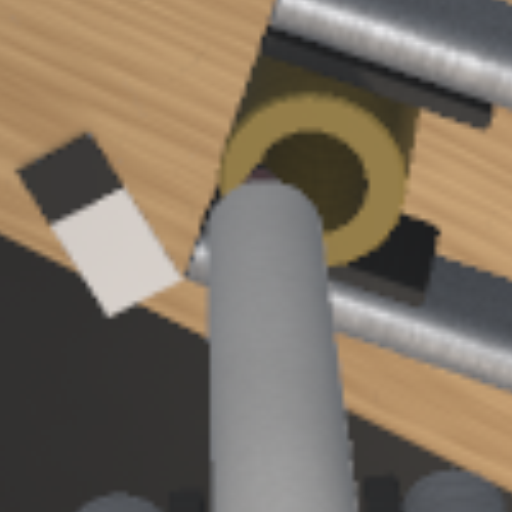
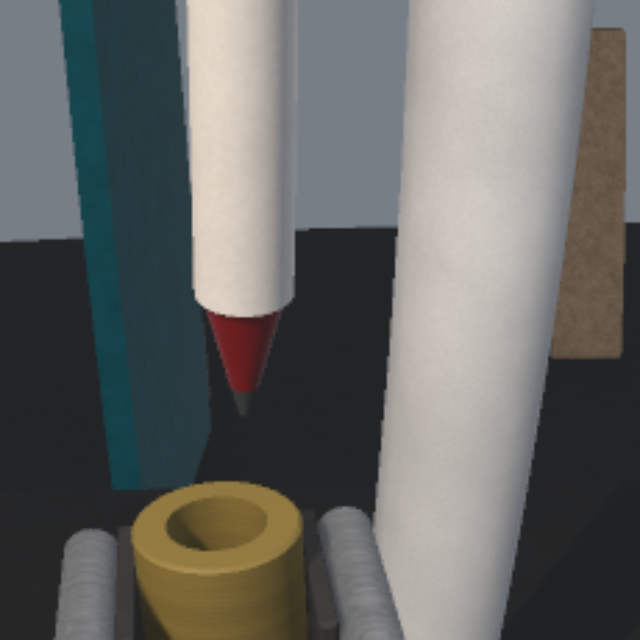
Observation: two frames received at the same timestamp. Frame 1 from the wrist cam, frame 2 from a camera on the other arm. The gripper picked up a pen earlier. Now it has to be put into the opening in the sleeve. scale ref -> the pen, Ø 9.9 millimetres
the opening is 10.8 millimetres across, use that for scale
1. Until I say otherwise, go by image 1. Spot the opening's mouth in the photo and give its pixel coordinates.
(311, 182)
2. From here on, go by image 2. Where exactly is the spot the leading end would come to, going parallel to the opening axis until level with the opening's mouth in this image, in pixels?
(250, 494)
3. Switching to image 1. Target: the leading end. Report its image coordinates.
(259, 169)
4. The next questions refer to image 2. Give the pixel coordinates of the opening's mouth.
(216, 522)
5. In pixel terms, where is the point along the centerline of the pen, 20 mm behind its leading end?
(243, 244)
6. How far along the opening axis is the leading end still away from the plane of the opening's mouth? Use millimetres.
9.9 mm
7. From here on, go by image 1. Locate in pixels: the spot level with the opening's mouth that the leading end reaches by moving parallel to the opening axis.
(272, 129)
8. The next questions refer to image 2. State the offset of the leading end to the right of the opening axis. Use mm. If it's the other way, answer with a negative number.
+3.9
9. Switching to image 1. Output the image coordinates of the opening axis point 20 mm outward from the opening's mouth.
(288, 270)
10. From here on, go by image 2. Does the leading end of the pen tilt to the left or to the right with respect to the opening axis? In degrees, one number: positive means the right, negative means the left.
-3
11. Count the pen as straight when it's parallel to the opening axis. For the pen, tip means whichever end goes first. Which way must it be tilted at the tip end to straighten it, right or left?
right
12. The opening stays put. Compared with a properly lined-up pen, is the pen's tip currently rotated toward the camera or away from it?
The tip is rotated 8° away from the camera.
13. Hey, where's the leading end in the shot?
(244, 413)
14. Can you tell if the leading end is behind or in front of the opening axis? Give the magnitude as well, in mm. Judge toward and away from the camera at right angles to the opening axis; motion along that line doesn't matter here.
5.3 mm behind
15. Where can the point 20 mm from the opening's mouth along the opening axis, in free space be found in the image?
(201, 350)
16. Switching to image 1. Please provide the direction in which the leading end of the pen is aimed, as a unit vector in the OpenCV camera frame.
[-0.06, -0.38, 0.92]
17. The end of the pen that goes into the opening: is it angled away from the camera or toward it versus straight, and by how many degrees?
Away from the camera, 3°
